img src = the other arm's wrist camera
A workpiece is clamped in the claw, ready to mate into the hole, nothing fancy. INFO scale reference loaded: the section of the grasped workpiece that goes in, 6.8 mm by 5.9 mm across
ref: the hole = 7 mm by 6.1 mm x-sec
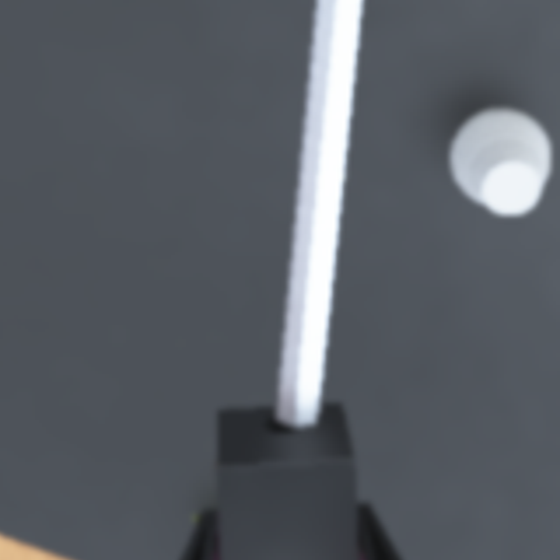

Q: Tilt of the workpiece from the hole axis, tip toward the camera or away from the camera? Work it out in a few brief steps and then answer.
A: If it were straight, the workpiece would be seen about 63° from end-on
It's seen about 65° from end-on
Its back end leans 65 - 63 = 2° away from the camera, so its tip points toward the camera
=> toward
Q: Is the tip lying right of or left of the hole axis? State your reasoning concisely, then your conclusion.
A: Tip at [296, 418], hole at [283, 424]
Gap along the axis ≈ 0.5 mm
Pushed straight in, it lands at [296, 421]
Its miss has a component of 13.3 px right
Scale that way ≈ 6.31 px/mm
Offset = 13.3 / 6.31 = 2.1 mm
=> right
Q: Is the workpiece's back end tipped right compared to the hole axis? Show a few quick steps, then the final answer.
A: Tip at [296, 418]
50 mm back along its center line: [328, 108]
If it were straight, that would be at [284, 108]
The difference has a component of 43.5 px right
At about 6.75 px/mm, that's 43.5 / 6.75 = 6.4 mm
Its back end leans asin(6.4 / 50) = 7° that way, so its tip points left
=> yes
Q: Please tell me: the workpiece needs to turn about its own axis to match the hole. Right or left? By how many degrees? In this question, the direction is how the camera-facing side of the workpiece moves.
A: Hard to tell from this view: somewhere between 54° left and 15° left. A closer look or another angle would help.
